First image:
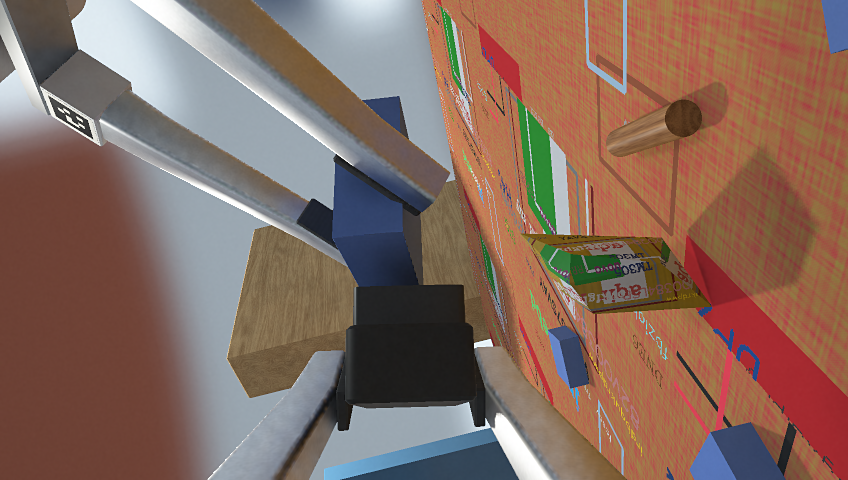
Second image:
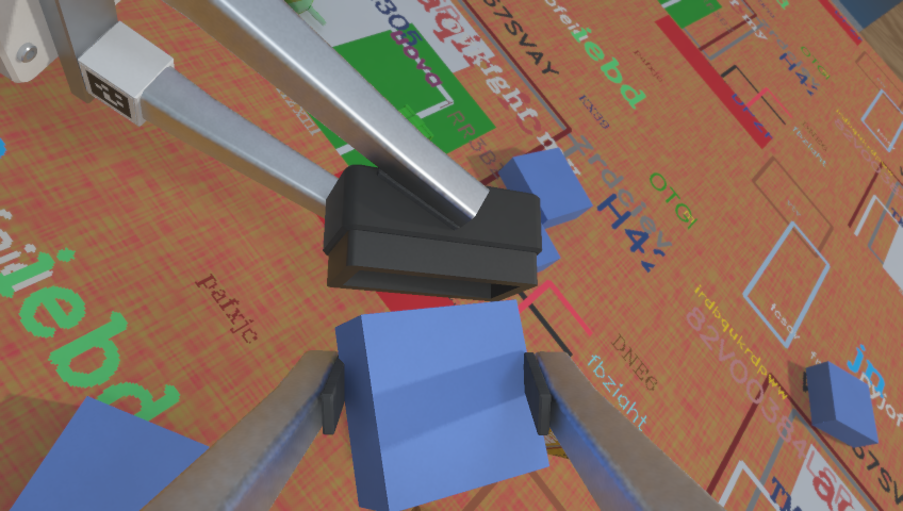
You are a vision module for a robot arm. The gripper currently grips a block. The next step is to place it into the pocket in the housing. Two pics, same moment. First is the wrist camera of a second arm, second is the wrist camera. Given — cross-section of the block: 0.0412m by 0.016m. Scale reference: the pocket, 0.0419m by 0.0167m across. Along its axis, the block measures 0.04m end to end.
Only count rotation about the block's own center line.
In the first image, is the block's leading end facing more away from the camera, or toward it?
Toward
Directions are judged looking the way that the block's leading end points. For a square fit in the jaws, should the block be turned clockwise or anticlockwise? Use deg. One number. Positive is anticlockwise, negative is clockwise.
29.5
